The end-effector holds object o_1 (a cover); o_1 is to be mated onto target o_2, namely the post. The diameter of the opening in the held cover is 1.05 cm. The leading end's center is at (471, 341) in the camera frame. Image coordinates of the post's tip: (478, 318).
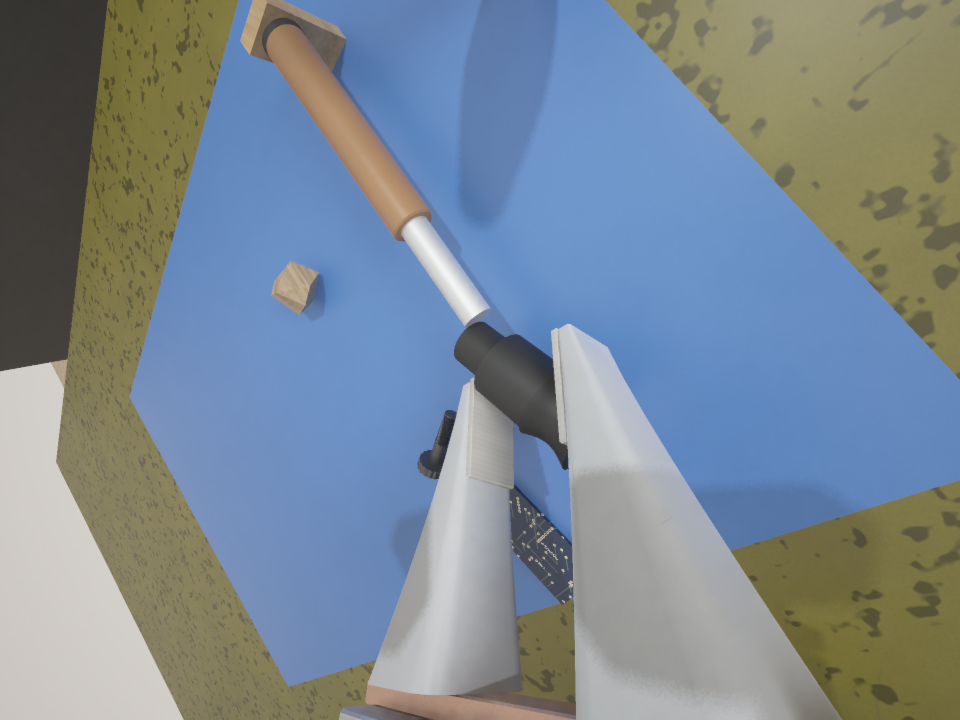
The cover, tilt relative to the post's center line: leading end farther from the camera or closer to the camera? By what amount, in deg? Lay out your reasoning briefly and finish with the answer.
If it were straight, the cover would be seen about 79° from end-on
It's seen about 59° from end-on
Its tail end leans 79 - 59 = 20° closer to the camera, so its leading end points farther from the camera
Final answer: farther, 20 degrees
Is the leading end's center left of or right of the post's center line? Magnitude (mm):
left, 6.3 mm
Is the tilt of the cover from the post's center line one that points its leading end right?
no
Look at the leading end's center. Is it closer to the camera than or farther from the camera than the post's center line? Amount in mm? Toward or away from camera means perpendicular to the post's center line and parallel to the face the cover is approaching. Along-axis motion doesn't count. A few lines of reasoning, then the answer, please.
Leading end at (471, 341), post at (478, 318)
Gap along the axis ≈ 3.5 mm
Pushed straight on, it lands at (465, 333)
Its miss has a component of 4.9 px farther from the camera
Scale that way ≈ 0.65 px/mm
Offset = 4.9 / 0.65 = 7.5 mm
Final answer: farther, 7.5 mm
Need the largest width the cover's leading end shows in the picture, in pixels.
47 px
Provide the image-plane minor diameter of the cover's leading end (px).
24 px
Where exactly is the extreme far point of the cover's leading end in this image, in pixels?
(479, 349)
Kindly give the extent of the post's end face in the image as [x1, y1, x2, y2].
[465, 308, 491, 327]
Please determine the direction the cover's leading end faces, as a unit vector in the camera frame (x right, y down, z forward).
[-0.68, -0.55, 0.48]
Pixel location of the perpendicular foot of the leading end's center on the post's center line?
(484, 326)
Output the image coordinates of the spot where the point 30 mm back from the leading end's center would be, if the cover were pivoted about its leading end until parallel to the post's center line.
(521, 414)
